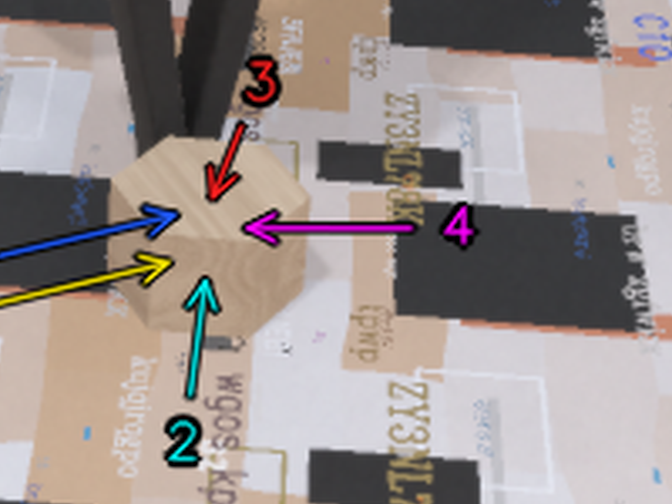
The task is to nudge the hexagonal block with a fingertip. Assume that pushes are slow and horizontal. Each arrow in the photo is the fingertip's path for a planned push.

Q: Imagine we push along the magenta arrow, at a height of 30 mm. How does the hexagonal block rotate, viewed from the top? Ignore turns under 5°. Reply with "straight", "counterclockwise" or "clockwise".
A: clockwise
